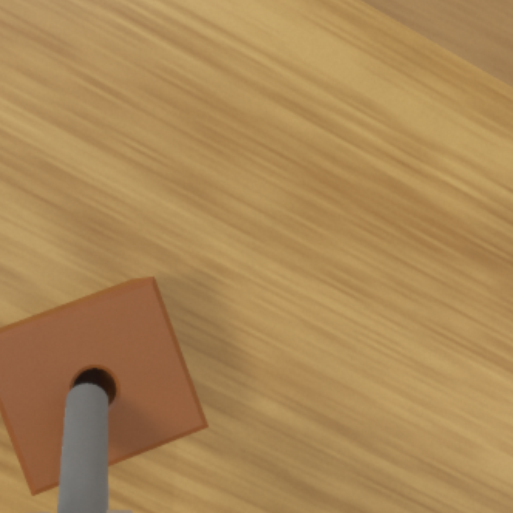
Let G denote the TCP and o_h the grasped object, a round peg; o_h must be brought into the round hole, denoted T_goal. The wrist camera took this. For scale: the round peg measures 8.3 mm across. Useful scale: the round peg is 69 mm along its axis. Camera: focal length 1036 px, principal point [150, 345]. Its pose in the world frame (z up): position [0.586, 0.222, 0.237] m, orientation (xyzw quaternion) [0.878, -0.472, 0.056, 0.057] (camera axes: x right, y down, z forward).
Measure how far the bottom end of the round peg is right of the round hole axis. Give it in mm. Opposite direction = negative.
-1.7
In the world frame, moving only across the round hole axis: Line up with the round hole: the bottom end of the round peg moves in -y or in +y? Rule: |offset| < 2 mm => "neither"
neither
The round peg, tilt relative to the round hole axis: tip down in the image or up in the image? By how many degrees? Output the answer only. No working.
22° up
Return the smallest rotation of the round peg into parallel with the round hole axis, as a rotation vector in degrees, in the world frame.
[-7, 21, 0]
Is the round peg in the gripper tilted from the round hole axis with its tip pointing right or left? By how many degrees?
6° right
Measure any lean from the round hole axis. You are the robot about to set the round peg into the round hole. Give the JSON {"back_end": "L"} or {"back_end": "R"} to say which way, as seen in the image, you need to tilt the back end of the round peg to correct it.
{"back_end": "R"}
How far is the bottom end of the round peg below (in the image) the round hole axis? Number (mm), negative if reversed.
2.3
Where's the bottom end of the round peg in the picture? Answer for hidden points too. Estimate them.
[87, 402]
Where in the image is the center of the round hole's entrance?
[94, 390]
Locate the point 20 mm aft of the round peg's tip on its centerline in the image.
[85, 454]
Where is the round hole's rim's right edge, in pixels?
[116, 389]
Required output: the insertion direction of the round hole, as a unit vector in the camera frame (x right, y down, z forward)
[-0.15, -0.05, 0.99]
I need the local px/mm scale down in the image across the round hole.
5.1
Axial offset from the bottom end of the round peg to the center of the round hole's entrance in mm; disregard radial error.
Unclear when looking along the axis: about 0 to 19 mm. A side view would help.
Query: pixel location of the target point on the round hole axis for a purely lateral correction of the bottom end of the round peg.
[95, 390]
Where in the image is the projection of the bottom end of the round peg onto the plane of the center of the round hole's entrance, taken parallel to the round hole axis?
[86, 401]
